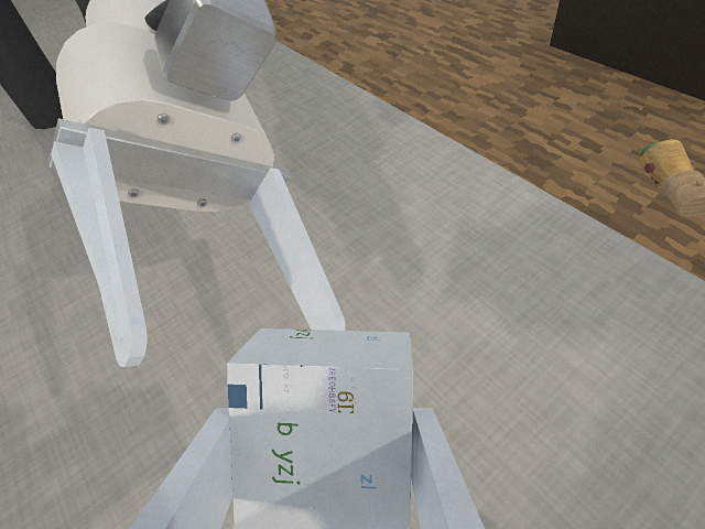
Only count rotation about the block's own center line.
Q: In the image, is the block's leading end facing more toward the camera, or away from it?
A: Away
